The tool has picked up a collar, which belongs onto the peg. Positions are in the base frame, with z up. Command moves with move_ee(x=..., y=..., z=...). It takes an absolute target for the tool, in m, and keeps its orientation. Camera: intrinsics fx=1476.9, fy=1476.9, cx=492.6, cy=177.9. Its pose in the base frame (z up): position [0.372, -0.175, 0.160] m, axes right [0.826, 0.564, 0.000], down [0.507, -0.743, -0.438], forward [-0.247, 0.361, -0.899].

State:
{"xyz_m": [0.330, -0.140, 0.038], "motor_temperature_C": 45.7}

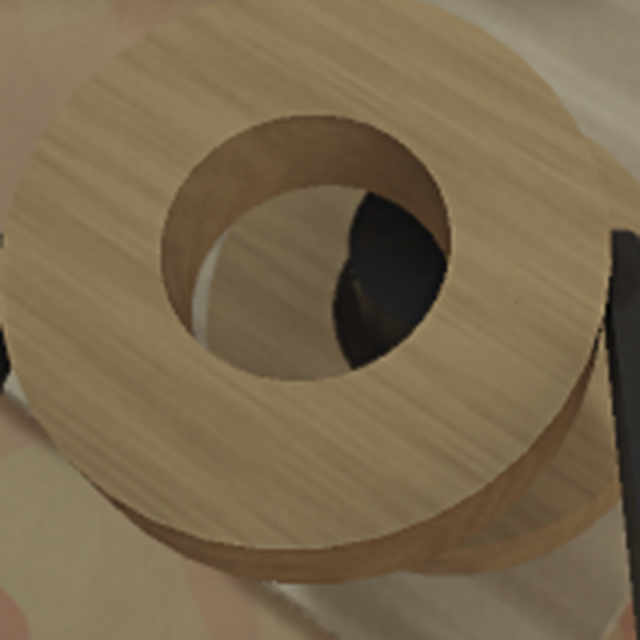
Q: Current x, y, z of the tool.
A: [0.330, -0.140, 0.038]
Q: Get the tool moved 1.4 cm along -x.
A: move_ee(x=0.316, y=-0.140, z=0.038)
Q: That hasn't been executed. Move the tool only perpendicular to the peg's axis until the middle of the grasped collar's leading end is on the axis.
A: move_ee(x=0.335, y=-0.128, z=0.038)
